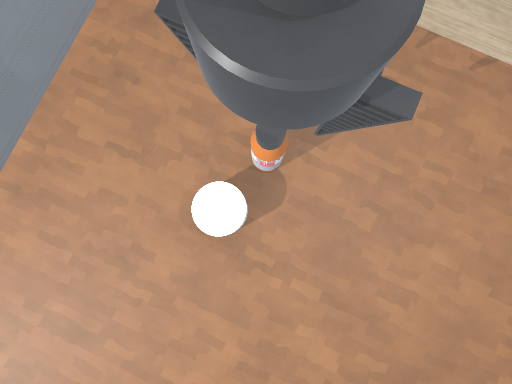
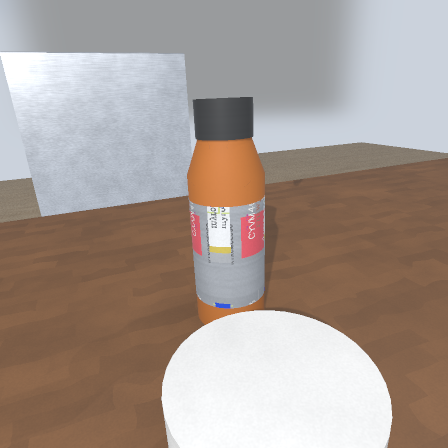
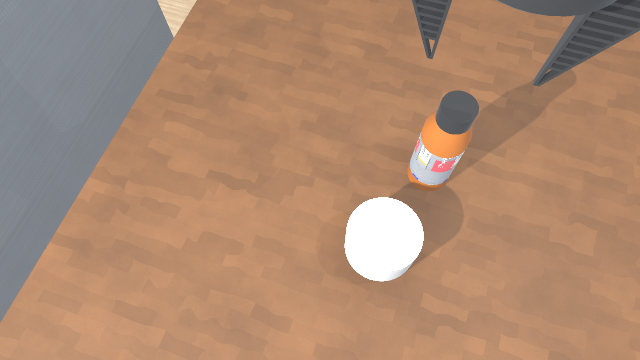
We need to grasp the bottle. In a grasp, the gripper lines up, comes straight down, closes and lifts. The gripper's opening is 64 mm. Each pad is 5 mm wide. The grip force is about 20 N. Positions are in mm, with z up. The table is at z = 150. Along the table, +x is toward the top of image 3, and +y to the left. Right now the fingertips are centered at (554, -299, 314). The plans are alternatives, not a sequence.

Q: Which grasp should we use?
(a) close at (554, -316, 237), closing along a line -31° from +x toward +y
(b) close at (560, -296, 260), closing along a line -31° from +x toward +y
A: (b)

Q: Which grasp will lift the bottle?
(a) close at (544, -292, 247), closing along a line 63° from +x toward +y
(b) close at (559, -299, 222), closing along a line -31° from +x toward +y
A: (b)

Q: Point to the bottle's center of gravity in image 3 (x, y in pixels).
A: (439, 147)
